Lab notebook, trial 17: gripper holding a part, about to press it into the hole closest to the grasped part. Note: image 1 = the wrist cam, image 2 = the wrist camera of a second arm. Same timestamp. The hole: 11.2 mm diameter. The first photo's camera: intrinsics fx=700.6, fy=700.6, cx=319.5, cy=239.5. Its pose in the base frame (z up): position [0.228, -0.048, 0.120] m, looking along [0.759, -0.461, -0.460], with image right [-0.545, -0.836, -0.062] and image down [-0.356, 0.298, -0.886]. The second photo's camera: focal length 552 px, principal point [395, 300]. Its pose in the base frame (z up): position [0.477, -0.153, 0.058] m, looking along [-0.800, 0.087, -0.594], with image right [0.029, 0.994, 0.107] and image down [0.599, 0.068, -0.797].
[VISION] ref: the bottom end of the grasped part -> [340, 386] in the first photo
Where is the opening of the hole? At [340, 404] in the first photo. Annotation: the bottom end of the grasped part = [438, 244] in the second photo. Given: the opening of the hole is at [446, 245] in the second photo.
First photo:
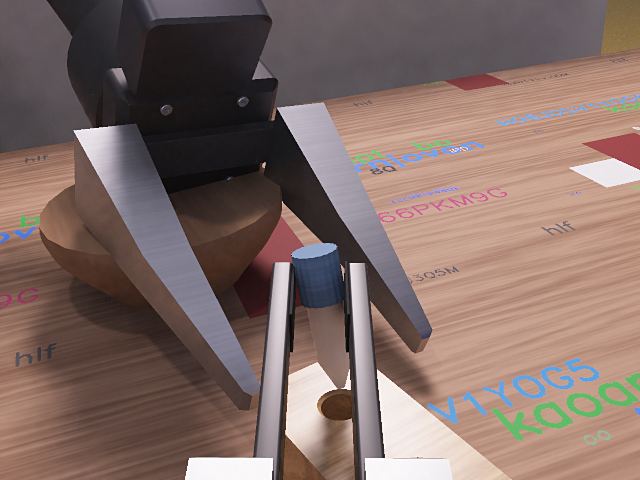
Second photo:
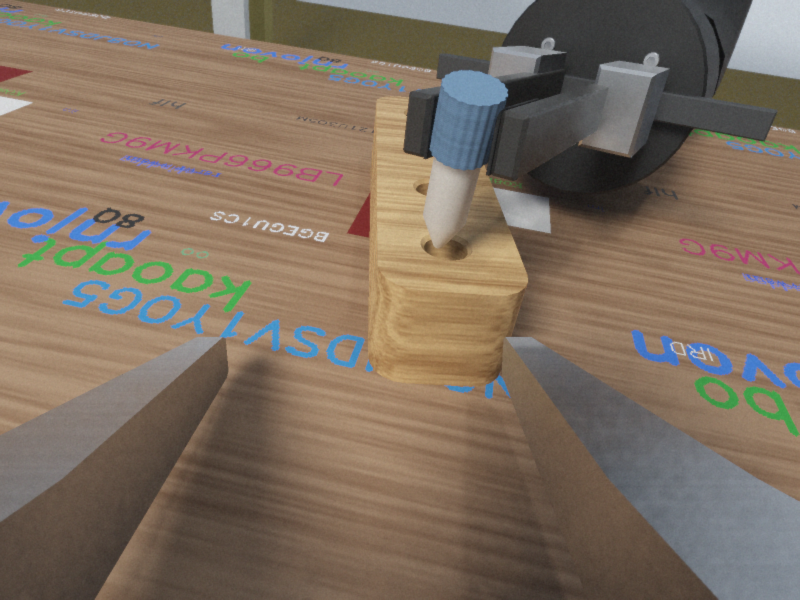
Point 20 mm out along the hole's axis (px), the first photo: [336, 345]
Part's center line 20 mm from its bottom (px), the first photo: [328, 322]
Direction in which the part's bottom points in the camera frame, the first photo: [0.18, 0.95, 0.27]
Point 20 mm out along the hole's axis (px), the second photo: [460, 171]
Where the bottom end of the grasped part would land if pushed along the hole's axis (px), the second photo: [436, 253]
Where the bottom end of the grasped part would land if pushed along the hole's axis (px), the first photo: [341, 393]
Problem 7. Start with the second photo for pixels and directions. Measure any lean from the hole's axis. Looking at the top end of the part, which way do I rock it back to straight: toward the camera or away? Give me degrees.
Away from the camera, 13°
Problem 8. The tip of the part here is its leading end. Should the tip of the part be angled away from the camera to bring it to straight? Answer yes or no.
no
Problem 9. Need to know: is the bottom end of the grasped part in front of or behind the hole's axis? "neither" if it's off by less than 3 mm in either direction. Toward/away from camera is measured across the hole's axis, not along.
In front
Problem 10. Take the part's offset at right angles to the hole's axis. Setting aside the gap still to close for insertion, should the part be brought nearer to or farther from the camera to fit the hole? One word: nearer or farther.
farther
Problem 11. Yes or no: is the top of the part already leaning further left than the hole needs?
no
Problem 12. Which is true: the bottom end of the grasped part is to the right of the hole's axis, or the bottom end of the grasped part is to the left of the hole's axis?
Left
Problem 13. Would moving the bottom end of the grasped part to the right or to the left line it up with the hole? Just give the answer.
Right
